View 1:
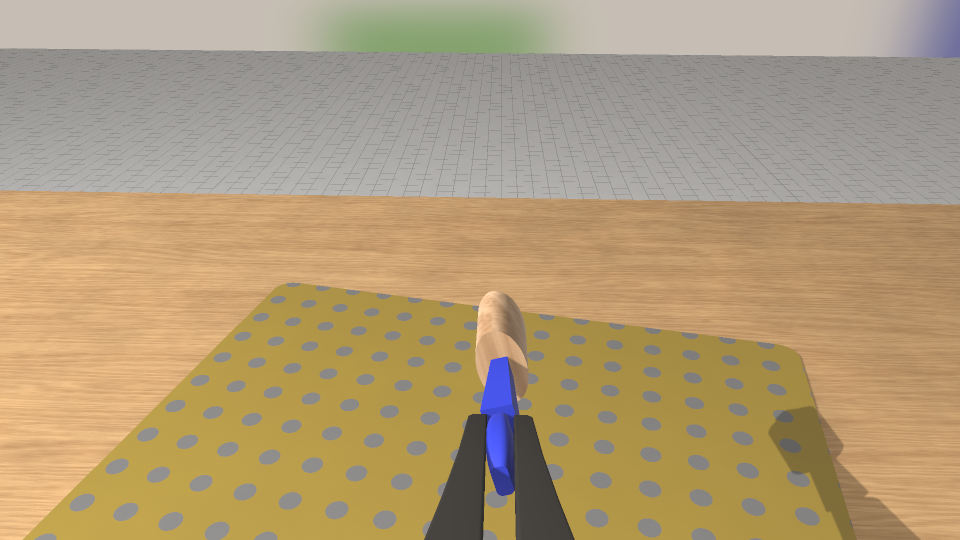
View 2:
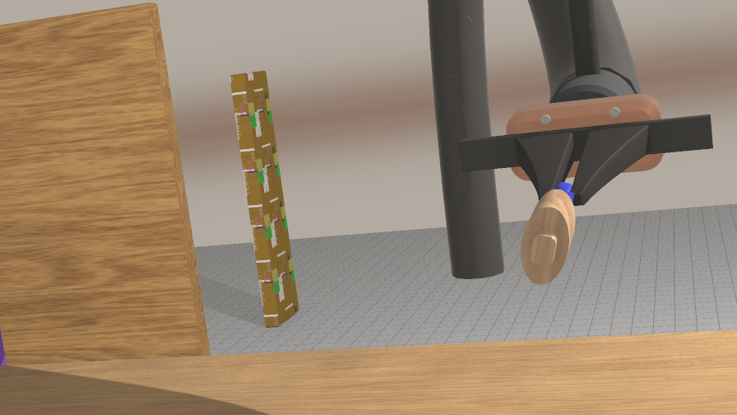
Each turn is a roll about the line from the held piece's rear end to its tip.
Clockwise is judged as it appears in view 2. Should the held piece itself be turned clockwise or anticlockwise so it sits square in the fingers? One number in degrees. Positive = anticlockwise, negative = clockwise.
16
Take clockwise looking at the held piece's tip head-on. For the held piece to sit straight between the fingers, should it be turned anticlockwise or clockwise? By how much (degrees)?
anticlockwise, 16 degrees
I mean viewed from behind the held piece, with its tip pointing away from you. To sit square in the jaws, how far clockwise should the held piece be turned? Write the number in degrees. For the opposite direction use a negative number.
16
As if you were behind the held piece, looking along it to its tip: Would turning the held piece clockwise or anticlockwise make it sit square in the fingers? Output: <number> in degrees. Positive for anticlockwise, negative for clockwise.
-16
